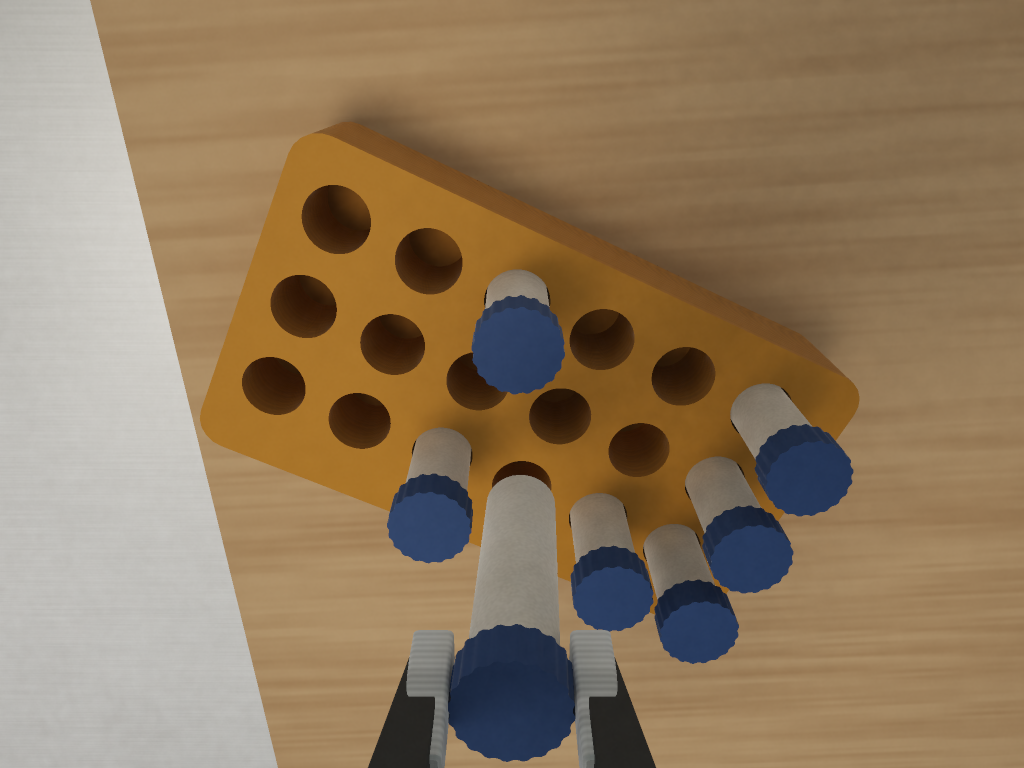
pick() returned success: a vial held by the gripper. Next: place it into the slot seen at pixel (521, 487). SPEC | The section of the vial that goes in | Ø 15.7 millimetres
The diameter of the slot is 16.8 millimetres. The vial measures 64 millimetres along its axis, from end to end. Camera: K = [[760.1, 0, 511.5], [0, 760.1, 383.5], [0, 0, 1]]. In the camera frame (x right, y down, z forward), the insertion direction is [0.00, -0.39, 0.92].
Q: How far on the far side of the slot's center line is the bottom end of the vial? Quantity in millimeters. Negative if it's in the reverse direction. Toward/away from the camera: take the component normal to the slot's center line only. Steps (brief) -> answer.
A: Tip at (520, 503), slot at (521, 487)
Gap along the axis ≈ 34.3 mm
Pushed straight in, it lands at (519, 435)
Its miss has a component of 51.8 px to the near side
Scale that way ≈ 3.18 px/mm
Offset = 51.8 / 3.18 = 16.3 mm
Final answer: -16.3
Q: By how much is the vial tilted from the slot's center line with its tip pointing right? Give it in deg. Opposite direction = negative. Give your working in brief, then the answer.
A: Tip at (520, 503)
50 mm back along its center line: (513, 651)
If it were straight, that would be at (524, 661)
The difference has a component of 10.0 px left
At about 5.9 px/mm, that's 10.0 / 5.9 = 1.7 mm
Its rear end leans asin(1.7 / 50) = 2° that way, so its tip points right
Final answer: +2
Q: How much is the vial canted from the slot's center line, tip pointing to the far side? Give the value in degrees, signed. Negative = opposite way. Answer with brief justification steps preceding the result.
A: If it were straight, the vial would be seen about 32° from end-on
It's seen about 30° from end-on
Its rear end leans 32 - 30 = 2° to the near side, so its tip points to the far side
Final answer: +2
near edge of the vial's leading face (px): (520, 475)
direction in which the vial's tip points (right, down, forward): [0.03, -0.35, 0.94]
